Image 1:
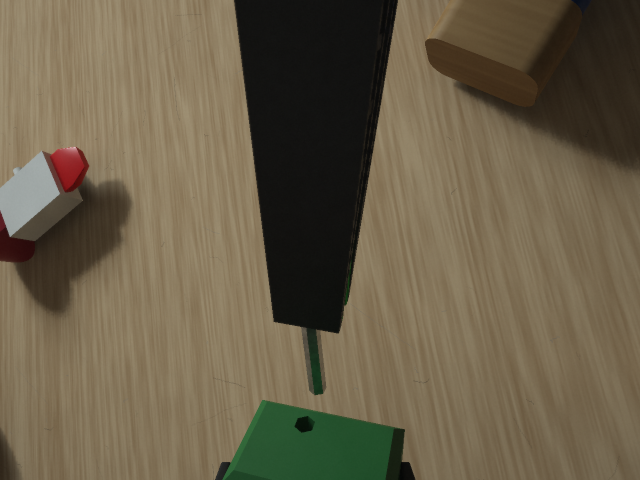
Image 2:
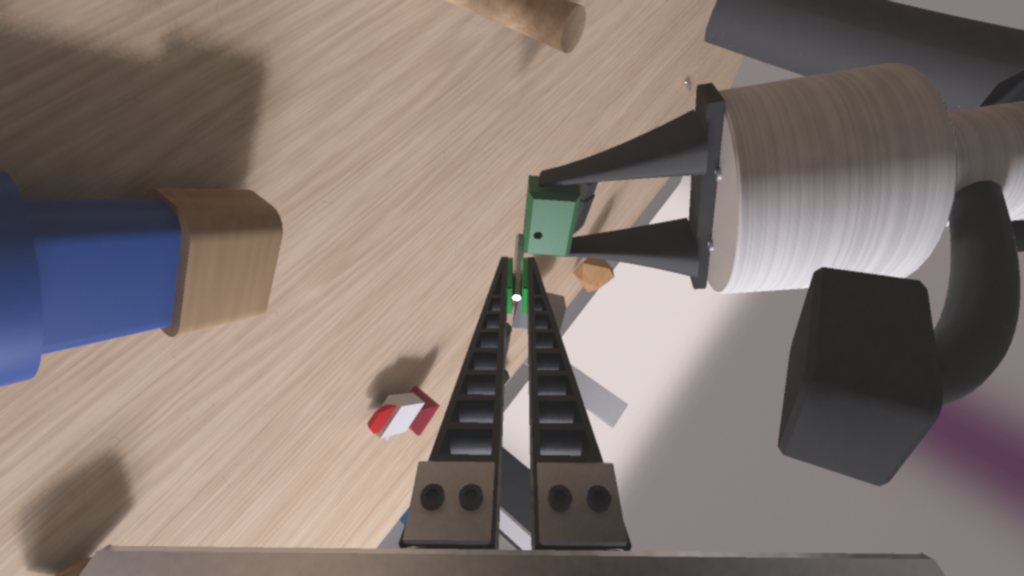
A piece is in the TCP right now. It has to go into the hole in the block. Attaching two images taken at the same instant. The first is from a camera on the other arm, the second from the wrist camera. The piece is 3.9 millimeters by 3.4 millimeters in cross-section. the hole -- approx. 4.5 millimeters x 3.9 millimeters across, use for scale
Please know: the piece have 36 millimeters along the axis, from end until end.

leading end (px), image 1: (317, 390)
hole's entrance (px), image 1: (304, 424)
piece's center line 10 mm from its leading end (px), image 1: (313, 354)
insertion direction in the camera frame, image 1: [0.03, 0.88, 0.47]
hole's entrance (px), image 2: (537, 235)
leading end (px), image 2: (520, 236)
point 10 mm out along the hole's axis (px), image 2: (538, 249)
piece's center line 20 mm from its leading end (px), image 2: (518, 268)
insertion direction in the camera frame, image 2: [0.01, -0.67, 0.74]
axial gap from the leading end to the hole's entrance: 2 mm
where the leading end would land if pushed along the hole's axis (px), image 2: (520, 233)
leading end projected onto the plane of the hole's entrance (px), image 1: (318, 397)
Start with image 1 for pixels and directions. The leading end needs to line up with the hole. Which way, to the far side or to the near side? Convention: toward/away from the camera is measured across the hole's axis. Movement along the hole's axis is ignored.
near side
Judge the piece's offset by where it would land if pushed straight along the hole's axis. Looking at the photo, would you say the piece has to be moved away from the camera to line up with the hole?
No
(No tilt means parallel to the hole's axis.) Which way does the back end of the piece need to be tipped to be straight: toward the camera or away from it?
The back end needs to be tipped toward the camera.
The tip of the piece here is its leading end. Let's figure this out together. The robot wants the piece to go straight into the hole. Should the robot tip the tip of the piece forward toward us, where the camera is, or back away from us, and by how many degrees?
Back away from us, 3 degrees.
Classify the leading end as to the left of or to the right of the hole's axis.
right
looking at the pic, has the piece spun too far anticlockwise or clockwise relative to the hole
clockwise
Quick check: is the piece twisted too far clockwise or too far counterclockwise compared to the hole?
clockwise
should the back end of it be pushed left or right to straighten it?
right
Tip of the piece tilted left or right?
Right
